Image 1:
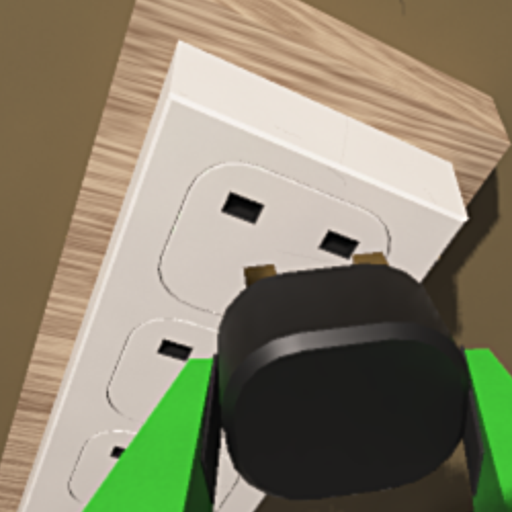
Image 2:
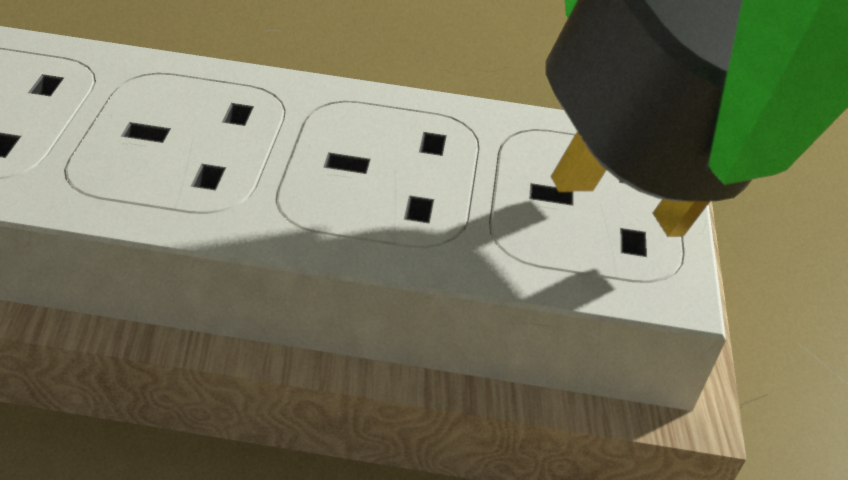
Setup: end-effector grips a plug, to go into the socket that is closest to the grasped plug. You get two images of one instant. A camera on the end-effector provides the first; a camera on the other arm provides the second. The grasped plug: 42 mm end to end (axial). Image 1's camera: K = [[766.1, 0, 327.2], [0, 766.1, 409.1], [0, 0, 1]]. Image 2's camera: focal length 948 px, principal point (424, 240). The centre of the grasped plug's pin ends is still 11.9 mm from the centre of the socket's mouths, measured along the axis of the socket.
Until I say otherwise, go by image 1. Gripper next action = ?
Swing the plug's back end 6° to the left and 13° away from the viewer, pivoting on its leading end. Twist it 28° clockwise, as seen from its back end. Shift the plug 9 mm to the left and 4 mm toward the viewer. Then guide it straight in.
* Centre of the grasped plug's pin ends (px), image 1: (316, 308)
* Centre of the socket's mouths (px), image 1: (273, 260)
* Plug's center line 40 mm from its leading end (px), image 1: (349, 418)
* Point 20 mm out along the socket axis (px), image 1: (274, 323)
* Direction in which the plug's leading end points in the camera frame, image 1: [-0.15, -0.57, 0.81]
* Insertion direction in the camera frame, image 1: [-0.05, -0.75, 0.66]
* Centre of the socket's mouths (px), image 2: (587, 199)
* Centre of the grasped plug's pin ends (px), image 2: (602, 185)
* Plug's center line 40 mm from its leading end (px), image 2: (711, 15)
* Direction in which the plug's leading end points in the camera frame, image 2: [-0.33, 0.67, 0.67]
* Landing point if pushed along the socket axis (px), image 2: (589, 230)
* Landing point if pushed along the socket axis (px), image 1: (314, 273)
